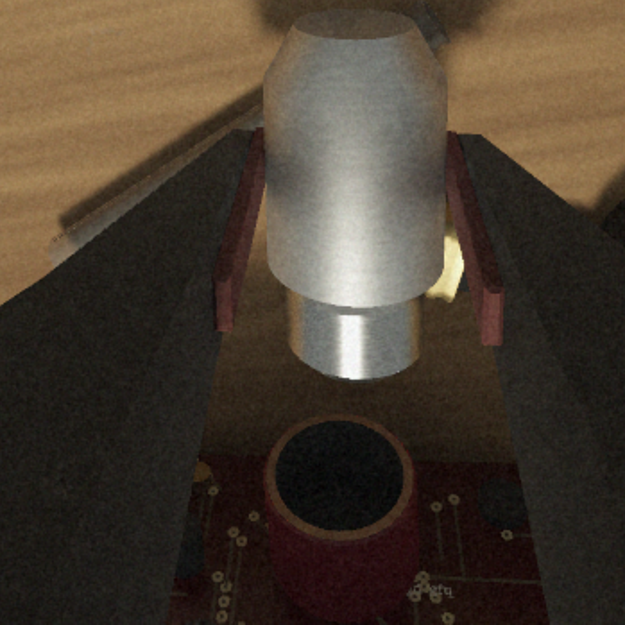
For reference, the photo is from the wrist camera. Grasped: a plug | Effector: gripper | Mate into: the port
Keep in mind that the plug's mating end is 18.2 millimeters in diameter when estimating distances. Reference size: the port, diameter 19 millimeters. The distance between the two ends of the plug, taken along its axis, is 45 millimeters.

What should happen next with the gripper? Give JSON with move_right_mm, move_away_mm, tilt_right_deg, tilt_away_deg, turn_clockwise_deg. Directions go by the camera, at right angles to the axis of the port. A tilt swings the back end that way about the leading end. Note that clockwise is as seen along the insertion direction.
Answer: {"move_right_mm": -3.4, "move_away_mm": 4.0, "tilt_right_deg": -3, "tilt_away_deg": -6, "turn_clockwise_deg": 0}
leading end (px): (354, 351)
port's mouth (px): (338, 472)
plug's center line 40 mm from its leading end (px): (354, 64)
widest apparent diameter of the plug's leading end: 96 px
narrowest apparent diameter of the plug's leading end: 60 px
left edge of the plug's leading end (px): (307, 350)
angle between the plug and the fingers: 90°

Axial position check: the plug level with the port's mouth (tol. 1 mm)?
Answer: no
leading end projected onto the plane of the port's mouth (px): (364, 496)
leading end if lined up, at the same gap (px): (328, 331)
